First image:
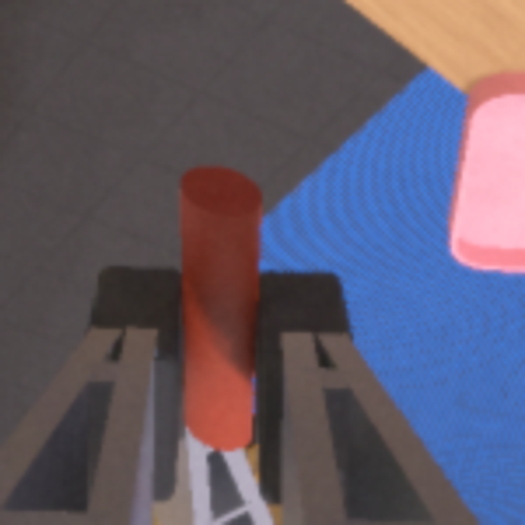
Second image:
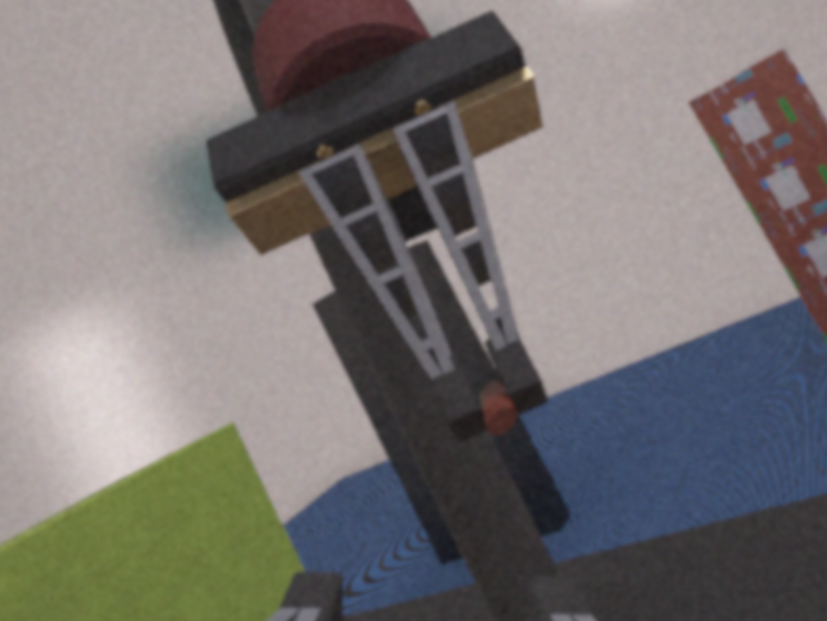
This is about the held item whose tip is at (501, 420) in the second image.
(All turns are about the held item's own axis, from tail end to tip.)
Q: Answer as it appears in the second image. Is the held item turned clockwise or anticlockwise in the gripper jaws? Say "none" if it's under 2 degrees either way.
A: Anticlockwise

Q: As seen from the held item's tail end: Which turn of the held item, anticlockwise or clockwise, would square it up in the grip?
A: Anticlockwise

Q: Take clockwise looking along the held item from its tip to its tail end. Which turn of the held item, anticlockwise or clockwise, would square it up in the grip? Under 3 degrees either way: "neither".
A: Clockwise
